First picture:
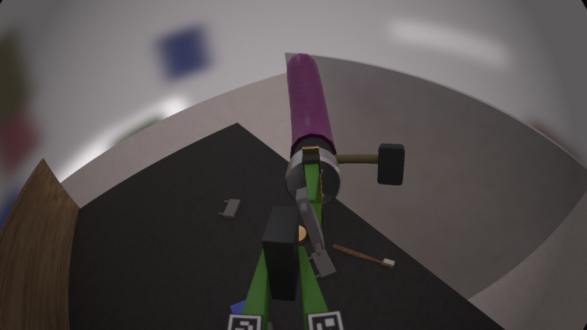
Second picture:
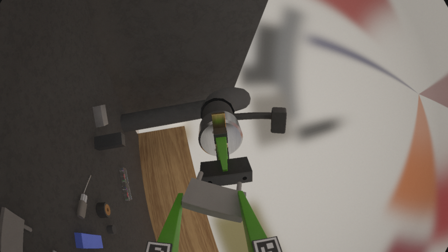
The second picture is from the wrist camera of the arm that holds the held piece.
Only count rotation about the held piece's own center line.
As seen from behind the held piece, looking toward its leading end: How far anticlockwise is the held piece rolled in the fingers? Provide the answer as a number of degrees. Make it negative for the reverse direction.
-13

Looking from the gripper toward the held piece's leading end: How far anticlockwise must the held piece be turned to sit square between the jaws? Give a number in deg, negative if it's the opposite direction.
13

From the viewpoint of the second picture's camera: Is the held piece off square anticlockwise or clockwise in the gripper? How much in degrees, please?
clockwise, 13°
